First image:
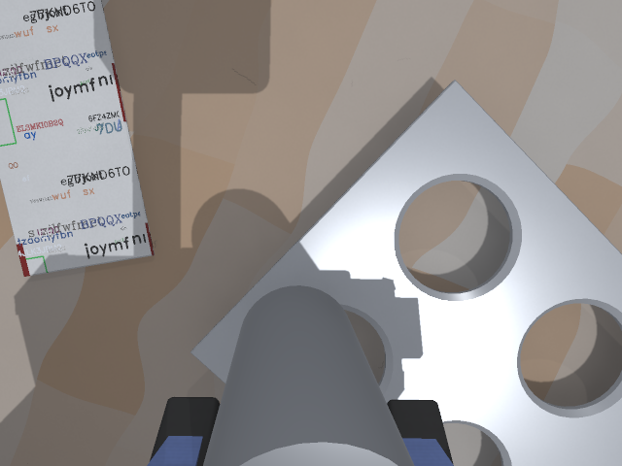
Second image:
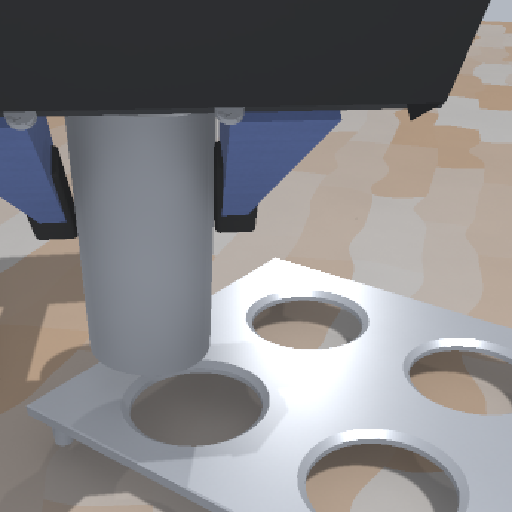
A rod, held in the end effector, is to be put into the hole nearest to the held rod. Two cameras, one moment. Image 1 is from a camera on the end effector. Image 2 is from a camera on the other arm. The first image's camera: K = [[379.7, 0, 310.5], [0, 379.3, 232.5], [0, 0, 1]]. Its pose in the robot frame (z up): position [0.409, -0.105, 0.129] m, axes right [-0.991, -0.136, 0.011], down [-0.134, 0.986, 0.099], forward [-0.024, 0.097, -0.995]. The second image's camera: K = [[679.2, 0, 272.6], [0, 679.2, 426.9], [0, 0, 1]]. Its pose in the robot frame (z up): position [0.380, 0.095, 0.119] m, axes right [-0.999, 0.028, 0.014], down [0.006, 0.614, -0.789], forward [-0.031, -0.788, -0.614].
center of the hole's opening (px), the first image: (331, 364)
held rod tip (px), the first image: (296, 339)
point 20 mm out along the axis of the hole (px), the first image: (335, 397)
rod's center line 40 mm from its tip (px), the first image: (304, 436)
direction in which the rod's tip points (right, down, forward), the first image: [-0.07, -0.16, 0.99]
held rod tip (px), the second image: (150, 340)
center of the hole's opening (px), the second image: (196, 399)
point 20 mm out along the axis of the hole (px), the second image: (191, 334)
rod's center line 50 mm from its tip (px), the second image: (143, 151)
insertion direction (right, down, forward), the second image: [-0.01, 0.79, 0.61]
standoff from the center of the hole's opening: 12 mm
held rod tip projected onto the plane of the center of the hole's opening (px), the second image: (154, 376)
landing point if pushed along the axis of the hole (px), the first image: (297, 325)

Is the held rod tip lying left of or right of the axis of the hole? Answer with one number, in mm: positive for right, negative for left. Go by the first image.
-10

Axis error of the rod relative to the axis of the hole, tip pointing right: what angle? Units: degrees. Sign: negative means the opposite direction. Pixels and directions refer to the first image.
-3

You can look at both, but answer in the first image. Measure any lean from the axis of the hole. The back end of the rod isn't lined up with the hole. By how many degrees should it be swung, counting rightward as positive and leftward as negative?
-3°

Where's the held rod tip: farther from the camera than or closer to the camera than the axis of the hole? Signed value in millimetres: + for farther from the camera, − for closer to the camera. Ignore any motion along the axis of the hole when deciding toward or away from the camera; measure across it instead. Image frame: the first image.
-13

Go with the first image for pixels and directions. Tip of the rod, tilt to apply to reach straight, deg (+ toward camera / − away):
-3°

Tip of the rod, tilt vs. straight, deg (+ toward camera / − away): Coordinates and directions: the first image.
3°

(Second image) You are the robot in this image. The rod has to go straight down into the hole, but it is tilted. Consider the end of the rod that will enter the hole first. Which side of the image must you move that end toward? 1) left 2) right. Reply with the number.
2

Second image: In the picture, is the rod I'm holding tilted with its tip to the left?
Yes
